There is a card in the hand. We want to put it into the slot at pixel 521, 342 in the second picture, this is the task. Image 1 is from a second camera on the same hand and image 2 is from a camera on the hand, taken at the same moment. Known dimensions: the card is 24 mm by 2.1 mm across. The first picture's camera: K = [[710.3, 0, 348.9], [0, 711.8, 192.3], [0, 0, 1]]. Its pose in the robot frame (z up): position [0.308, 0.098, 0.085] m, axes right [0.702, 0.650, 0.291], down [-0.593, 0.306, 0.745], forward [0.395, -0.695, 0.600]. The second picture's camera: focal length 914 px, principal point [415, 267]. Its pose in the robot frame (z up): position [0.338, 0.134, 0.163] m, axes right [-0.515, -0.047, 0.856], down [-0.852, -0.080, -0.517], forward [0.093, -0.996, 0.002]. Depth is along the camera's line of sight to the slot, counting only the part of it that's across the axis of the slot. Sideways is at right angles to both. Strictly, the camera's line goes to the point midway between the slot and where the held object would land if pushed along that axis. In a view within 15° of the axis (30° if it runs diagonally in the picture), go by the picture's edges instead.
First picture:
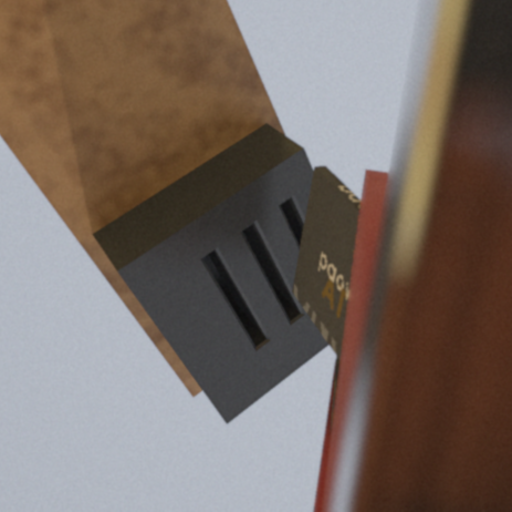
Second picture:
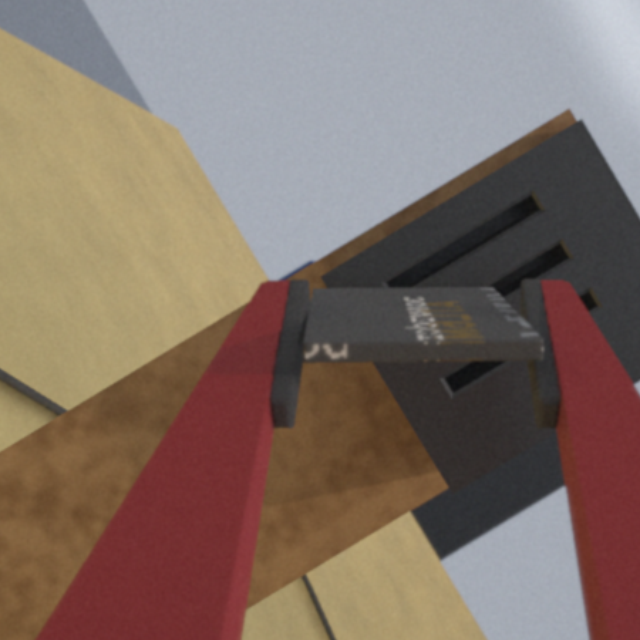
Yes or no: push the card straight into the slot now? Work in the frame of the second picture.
No. Tilt the card's rear end 3 degrees left and 7 degrees up in the image, pivoting on its leading end. Twist it 31 degrees counterclockwise, as seen from its rear end. Move the card 17 mm right and 7 mm down in the image. Then push it straight in.
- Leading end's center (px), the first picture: [307, 230]
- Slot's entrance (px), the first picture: [237, 302]
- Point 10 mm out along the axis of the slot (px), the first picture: [263, 331]
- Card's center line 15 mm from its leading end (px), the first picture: [347, 278]
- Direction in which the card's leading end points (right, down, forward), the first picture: [-0.45, -0.44, 0.78]
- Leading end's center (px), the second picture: [403, 295]
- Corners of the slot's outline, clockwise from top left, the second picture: [443, 379], [589, 291], [598, 306], [453, 394]
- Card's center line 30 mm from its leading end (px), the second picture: [423, 347]
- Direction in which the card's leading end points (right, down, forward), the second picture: [-0.08, -0.15, 0.99]
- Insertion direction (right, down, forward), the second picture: [-0.02, -0.03, 1.00]
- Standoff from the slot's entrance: 8 mm
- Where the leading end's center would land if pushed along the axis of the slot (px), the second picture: [402, 291]
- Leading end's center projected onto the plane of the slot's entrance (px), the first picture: [284, 211]
